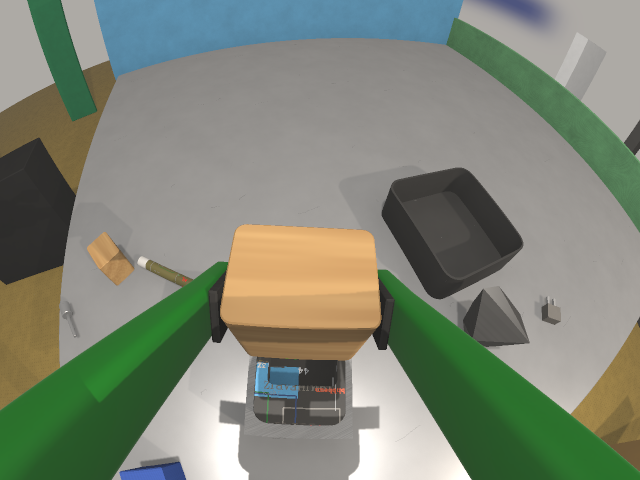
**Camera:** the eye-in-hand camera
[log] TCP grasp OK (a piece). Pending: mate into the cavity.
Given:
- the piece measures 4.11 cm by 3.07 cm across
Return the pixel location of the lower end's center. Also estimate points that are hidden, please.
[300, 320]

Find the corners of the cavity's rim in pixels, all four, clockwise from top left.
[270, 334], [337, 337], [337, 386], [267, 384]

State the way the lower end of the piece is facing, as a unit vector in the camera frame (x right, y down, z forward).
[-0.07, 0.56, 0.83]

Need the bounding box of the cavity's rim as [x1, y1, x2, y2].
[267, 334, 337, 386]

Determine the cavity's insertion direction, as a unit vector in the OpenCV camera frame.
[-0.07, 0.56, 0.83]

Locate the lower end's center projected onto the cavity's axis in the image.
[306, 324]

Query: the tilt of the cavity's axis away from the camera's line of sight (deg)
11

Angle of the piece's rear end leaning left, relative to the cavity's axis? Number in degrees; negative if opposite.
0

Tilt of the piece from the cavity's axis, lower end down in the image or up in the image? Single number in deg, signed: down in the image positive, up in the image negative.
0

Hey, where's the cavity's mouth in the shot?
[303, 360]
